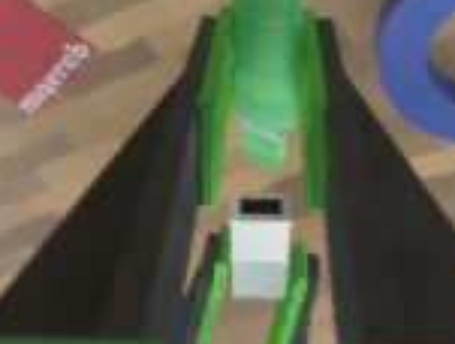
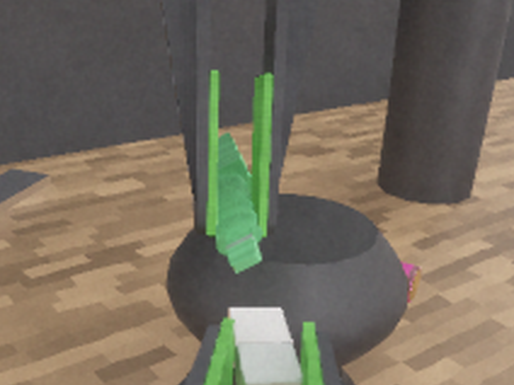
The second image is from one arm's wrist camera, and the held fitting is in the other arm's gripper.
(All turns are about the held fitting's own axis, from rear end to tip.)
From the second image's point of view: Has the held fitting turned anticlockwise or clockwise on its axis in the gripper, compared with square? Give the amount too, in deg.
Anticlockwise, 31 degrees
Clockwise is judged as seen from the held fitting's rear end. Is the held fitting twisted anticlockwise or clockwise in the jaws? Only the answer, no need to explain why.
Clockwise
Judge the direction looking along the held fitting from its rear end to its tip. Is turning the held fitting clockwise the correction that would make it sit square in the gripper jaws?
No
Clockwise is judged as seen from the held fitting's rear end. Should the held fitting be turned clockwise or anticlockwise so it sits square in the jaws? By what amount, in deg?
Anticlockwise, 31 degrees
